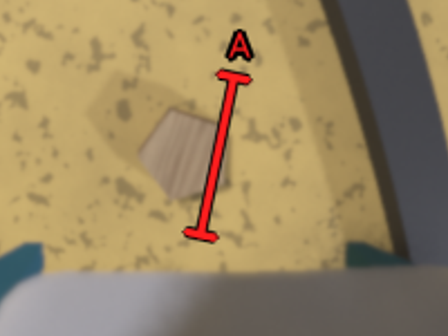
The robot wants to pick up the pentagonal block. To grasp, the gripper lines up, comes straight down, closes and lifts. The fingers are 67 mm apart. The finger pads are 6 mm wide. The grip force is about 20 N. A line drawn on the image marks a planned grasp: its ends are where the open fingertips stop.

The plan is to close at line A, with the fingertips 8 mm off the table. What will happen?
It's held firmly, and lifts cleanly.
